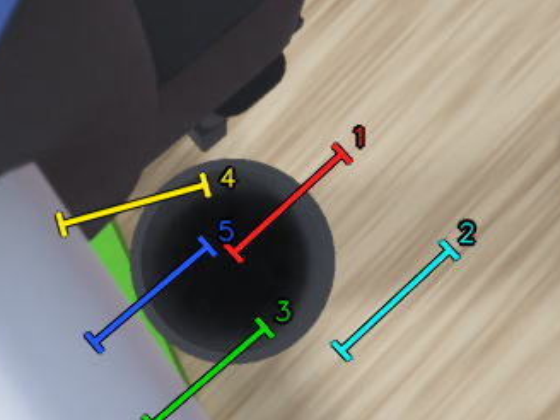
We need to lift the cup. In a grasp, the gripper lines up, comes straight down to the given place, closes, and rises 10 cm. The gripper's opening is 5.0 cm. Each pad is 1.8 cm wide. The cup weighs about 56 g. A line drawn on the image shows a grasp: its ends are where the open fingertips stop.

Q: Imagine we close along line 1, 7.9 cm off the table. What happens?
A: It's held firmly, and lifts cleanly.
